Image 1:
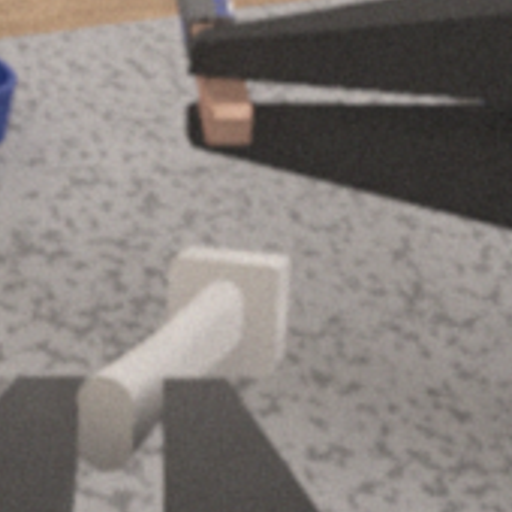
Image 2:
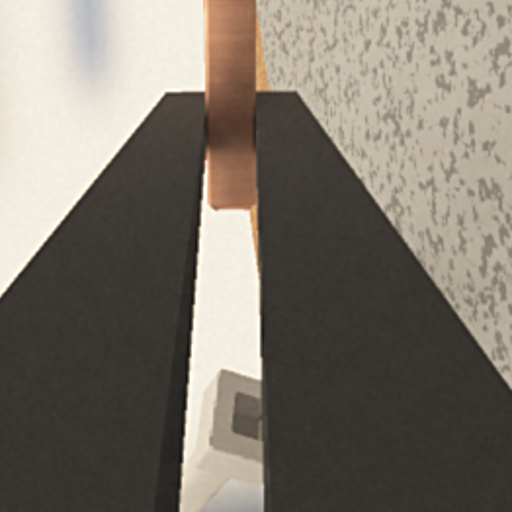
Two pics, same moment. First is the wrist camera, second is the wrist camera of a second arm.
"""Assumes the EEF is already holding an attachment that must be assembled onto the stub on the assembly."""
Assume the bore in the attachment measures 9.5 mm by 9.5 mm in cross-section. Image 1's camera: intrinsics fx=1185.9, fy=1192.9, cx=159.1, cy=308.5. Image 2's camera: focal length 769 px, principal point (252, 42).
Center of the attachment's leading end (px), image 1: (234, 303)
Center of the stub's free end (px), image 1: (230, 129)
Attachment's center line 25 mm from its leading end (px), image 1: (198, 337)
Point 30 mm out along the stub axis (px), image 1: (246, 205)
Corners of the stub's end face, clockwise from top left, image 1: (214, 113), (248, 113), (246, 144), (212, 144)
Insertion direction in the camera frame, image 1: [-0.06, -0.60, 0.80]
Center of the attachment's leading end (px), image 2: (253, 417)
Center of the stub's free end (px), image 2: (231, 203)
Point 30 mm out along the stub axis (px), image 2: (232, 334)
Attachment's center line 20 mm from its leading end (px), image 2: (220, 455)
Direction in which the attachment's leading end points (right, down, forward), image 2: [0.38, -0.73, -0.57]
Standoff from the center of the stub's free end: 55.2 mm
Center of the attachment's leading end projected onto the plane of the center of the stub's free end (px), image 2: (252, 192)
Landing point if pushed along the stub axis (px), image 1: (206, 147)
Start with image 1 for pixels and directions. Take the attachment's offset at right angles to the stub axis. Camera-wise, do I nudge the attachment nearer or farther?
nearer
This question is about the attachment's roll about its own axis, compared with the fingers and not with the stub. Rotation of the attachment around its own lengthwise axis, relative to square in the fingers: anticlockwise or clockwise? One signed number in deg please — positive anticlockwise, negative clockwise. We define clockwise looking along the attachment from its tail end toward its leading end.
-1.6
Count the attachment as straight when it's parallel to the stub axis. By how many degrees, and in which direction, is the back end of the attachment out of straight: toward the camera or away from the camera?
27.7°, toward the camera
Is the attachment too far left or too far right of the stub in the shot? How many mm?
Left, 5.6 mm
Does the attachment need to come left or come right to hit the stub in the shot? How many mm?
Right, 5.6 mm
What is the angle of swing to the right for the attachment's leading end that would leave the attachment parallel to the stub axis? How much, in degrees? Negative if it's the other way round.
-14.5
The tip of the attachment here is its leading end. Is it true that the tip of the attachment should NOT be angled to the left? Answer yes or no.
no
